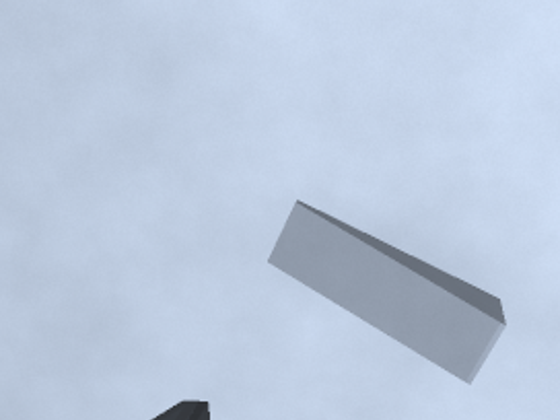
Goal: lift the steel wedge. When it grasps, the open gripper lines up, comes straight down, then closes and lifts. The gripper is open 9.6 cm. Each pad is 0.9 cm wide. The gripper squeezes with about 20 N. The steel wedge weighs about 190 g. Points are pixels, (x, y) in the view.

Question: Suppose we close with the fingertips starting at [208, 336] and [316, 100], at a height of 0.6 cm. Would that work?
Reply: No
